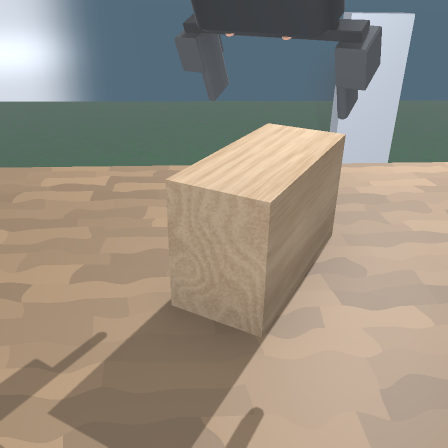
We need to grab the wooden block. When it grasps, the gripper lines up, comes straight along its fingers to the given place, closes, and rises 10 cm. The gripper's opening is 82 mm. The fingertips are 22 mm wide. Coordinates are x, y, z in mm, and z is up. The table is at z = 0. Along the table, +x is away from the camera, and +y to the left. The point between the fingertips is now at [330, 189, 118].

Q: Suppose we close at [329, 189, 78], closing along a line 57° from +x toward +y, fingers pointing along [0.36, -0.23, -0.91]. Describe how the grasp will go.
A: It's held firmly, and lifts cleanly.
